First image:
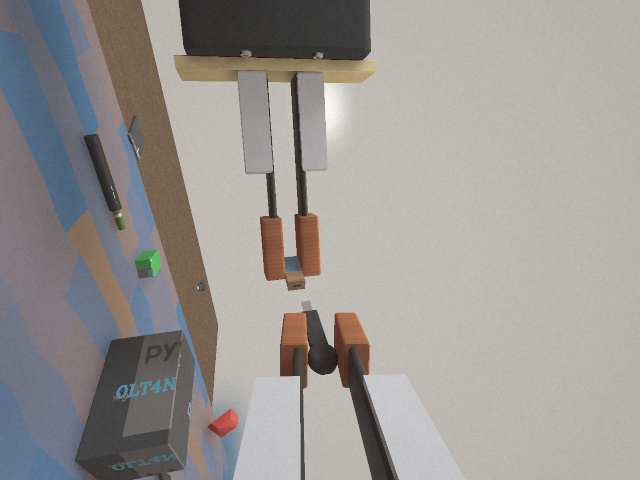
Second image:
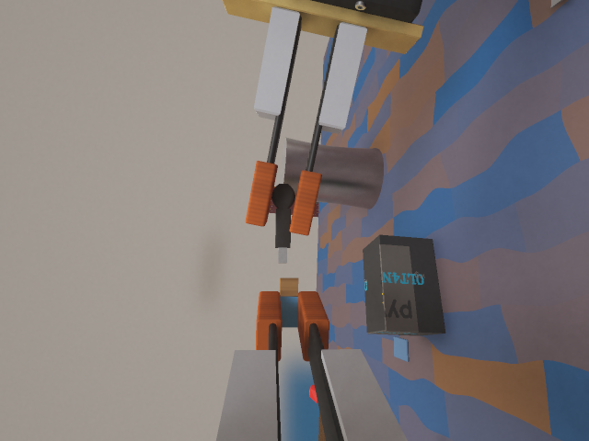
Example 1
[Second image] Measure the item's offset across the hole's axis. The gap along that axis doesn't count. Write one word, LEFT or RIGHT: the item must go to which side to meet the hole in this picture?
RIGHT
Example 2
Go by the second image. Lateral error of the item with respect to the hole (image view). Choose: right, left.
Left
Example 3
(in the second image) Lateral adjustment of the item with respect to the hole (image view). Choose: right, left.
Right
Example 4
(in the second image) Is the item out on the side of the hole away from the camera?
Yes
